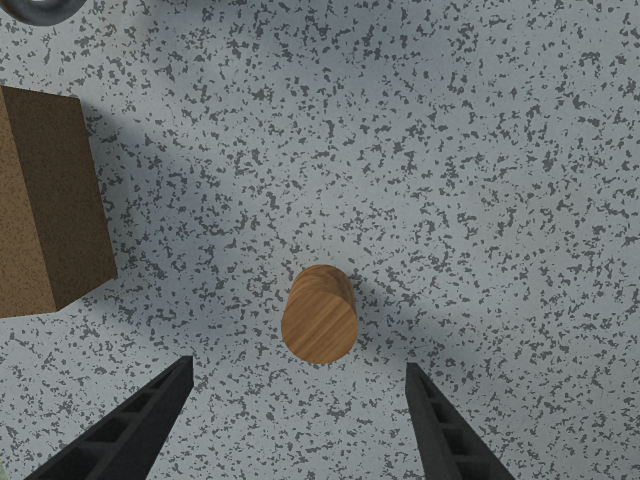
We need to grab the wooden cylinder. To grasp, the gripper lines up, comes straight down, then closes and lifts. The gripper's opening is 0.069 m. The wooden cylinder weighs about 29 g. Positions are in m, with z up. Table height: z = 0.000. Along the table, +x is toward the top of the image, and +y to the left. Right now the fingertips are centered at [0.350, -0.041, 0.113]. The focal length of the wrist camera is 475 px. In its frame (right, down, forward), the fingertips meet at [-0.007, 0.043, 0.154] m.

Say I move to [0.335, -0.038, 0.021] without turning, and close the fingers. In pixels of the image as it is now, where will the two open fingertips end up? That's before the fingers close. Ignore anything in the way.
[240, 313] and [373, 317]

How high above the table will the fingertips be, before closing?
0.021 m

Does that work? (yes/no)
yes

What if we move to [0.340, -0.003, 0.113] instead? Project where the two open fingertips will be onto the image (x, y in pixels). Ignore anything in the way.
[81, 397] and [288, 404]

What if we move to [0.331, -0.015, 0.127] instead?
[99, 449] and [324, 457]

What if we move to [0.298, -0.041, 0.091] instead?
[216, 467] and [392, 473]

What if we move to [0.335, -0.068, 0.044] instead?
[295, 331] and [442, 335]

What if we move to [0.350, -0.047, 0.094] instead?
[224, 346] and [414, 352]

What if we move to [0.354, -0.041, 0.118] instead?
[188, 365] and [408, 372]

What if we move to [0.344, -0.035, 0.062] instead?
[214, 327] and [374, 332]

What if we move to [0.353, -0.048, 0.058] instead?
[245, 305] and [404, 309]
